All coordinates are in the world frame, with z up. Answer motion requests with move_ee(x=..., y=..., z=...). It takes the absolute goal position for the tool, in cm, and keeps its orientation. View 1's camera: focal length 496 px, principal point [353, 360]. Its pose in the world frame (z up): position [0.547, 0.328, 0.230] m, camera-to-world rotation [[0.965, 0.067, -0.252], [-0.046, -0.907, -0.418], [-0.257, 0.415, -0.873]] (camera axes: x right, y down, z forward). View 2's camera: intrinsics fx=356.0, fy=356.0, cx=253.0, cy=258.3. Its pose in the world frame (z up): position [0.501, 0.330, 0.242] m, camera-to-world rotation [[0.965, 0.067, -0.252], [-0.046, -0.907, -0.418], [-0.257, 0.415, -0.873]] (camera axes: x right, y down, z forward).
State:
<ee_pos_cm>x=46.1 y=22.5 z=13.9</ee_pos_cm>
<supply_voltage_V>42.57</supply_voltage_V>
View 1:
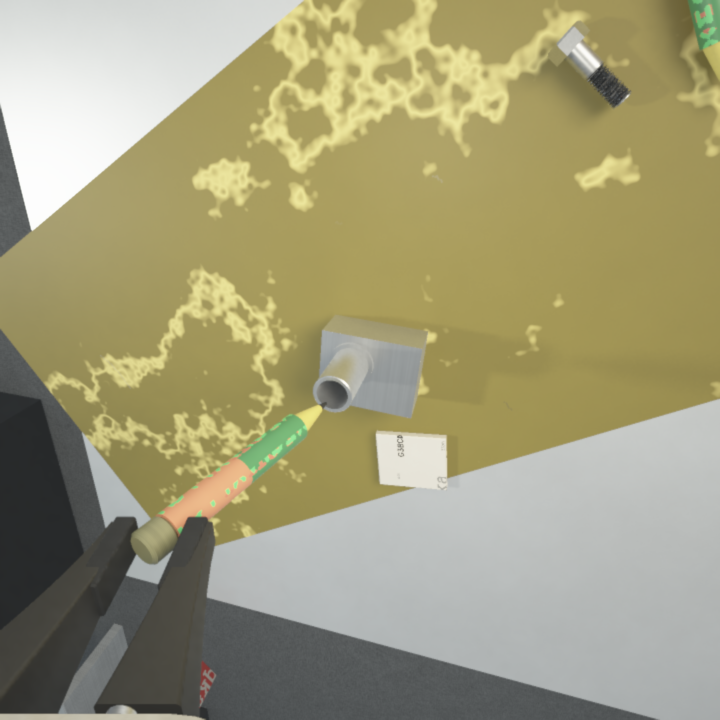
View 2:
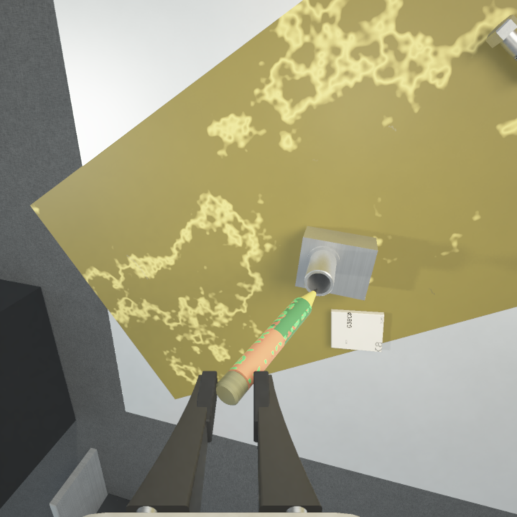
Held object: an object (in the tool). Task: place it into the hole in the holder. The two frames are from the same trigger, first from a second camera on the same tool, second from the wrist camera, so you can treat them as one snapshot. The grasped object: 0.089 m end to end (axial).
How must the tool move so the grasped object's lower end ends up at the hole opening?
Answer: move_ee(x=46.1, y=22.5, z=13.1)
